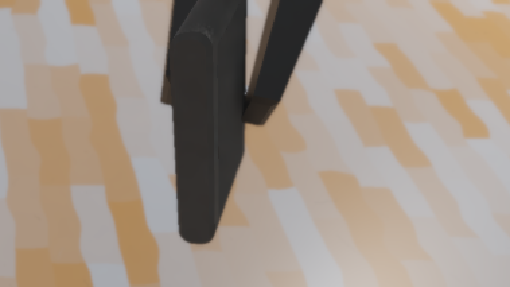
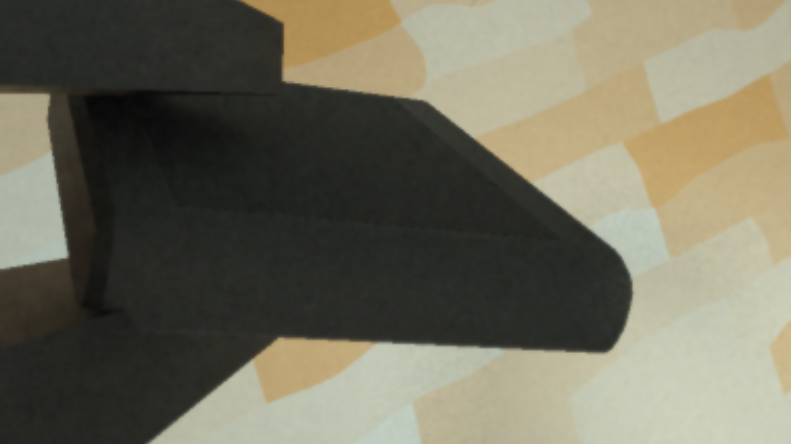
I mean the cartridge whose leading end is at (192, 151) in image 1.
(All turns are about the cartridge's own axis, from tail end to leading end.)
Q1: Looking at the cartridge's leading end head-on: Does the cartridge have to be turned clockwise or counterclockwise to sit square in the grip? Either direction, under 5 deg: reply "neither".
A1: Clockwise
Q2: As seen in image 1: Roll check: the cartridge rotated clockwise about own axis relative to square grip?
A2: No
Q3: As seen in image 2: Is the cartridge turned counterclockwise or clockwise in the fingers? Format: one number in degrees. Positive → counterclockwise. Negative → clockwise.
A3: -17
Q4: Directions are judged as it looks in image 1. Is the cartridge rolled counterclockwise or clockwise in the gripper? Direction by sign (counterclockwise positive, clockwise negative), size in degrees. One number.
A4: 17
